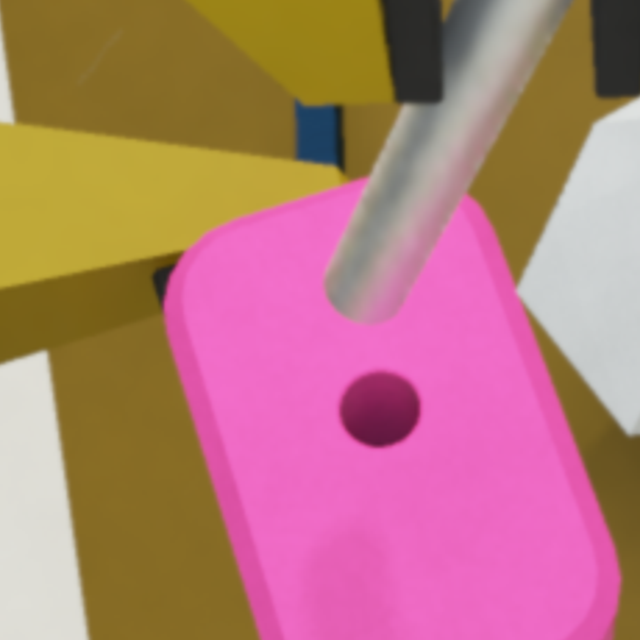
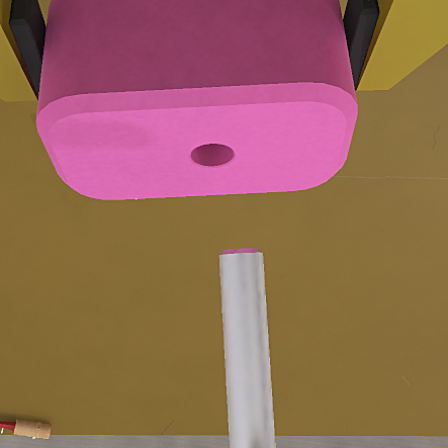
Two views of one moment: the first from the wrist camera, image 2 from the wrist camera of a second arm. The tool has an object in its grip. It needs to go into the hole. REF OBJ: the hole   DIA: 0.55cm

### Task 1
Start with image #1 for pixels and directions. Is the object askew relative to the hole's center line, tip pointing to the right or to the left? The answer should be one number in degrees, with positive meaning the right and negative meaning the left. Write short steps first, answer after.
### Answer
Tip at (361, 292)
20 mm back along its center line: (456, 108)
If it were straight, that would be at (326, 138)
The difference has a component of 135.2 px to the right
At about 18.86 px/mm, that's 135.2 / 18.86 = 7.2 mm
Its back end leans asin(7.2 / 20) = 21° that way, so its tip points to the left
=> -21

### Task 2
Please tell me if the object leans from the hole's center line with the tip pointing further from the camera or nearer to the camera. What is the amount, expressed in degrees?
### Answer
Nearer, 2 degrees

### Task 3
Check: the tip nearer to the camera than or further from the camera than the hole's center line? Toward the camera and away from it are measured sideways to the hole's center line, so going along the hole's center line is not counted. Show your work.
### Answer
Image #1: tip at (361, 292), hole at (379, 408)
Image #2: tip at (240, 249), hole at (212, 156)
Let g be the gap along the axis, d the offset away from image #1's camera, and s the offset to the right in image #1
s ≈ 0.6 mm
In image #1 it looks 7.3 mm out along the axis: 0.36 g + 0.93 d - 0.01 s = 7.3
In image #2 it looks 11.2 mm out along the axis: 0.85 g + 0.04 d + 0.53 s = 11.2
Solving: g = 12.7 mm, d = 3.0 mm
=> Further
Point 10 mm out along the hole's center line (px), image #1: (366, 353)
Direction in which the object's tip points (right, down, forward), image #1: [-0.34, 0.45, 0.83]
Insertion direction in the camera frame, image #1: [0.00, 0.35, 0.94]
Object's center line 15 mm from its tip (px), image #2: (248, 378)
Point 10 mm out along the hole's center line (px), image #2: (215, 227)
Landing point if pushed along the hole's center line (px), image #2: (235, 158)
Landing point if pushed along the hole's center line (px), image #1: (379, 367)

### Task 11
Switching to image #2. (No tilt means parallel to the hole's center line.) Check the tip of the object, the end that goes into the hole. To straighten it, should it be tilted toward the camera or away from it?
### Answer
Away from it
